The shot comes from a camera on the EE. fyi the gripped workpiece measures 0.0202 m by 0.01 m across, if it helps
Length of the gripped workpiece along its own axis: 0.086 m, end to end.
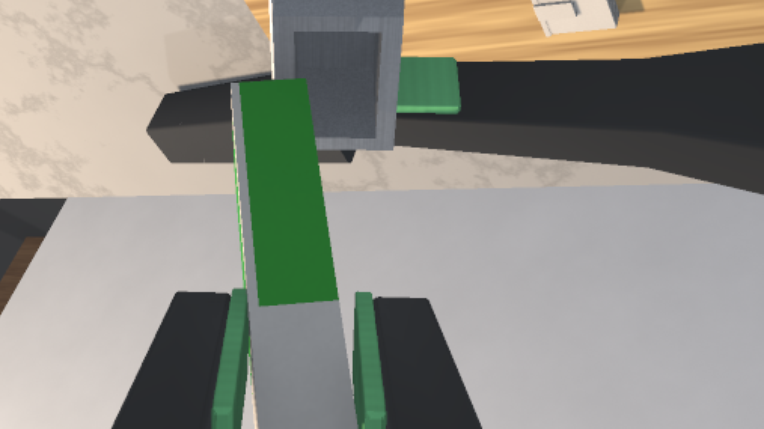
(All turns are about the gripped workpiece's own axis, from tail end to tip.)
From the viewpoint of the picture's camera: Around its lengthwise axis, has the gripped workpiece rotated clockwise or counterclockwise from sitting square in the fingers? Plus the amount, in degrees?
0.0°
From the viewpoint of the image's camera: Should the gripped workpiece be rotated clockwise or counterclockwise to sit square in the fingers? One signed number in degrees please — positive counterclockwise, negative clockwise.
0.0
